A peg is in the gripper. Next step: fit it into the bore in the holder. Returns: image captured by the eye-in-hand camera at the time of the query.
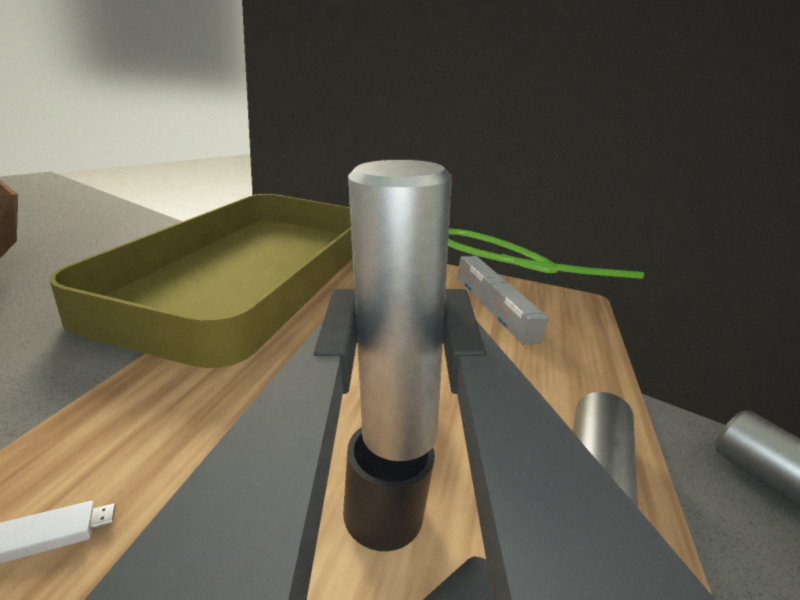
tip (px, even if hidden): (400,435)
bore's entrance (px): (391,450)
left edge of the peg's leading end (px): (368,433)
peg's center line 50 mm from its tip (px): (400,313)
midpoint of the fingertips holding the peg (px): (400,306)
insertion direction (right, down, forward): [-0.10, 0.88, 0.45]
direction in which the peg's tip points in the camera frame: [0.00, 0.89, 0.46]
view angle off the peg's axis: 45°
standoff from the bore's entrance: 7.8 mm
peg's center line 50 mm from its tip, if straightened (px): (416,314)
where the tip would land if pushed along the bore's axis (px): (397,451)
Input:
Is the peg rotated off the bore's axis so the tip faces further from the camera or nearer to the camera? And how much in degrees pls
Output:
further, 1°
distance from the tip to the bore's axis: 2.4 mm
